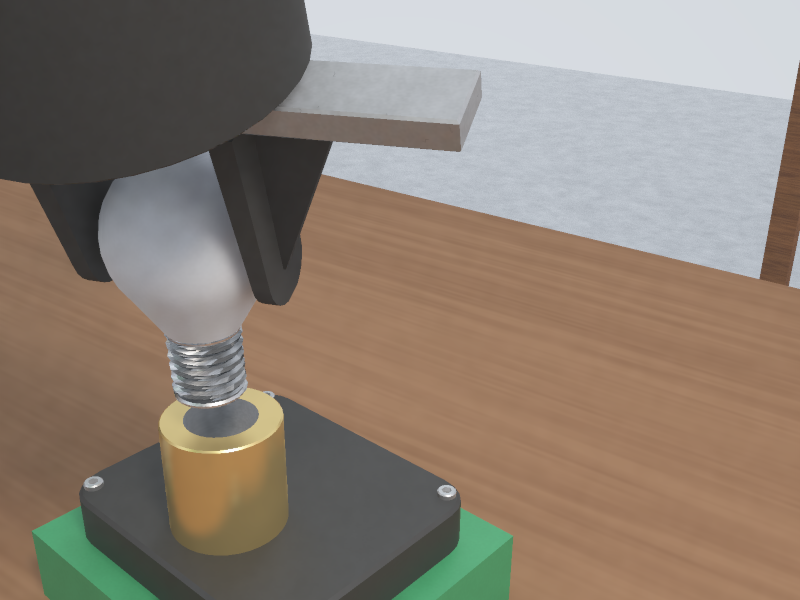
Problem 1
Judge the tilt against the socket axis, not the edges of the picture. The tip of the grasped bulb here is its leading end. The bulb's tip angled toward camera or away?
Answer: away
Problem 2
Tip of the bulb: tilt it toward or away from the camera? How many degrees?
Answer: Toward, 2°
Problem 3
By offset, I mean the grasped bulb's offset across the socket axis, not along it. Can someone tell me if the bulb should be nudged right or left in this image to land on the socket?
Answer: It should be nudged right.
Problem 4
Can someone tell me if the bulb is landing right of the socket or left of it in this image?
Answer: It's landing left of it.
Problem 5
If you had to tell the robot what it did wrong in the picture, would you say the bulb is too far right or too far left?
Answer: I'd say it's too far left.
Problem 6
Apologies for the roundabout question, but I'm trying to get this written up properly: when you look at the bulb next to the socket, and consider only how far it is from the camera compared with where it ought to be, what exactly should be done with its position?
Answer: Move it farther from the camera
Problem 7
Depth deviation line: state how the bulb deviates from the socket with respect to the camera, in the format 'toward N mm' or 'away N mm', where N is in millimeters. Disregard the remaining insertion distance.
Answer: toward 0.9 mm
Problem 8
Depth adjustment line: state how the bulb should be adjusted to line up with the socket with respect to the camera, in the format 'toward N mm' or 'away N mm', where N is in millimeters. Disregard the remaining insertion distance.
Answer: away 0.9 mm
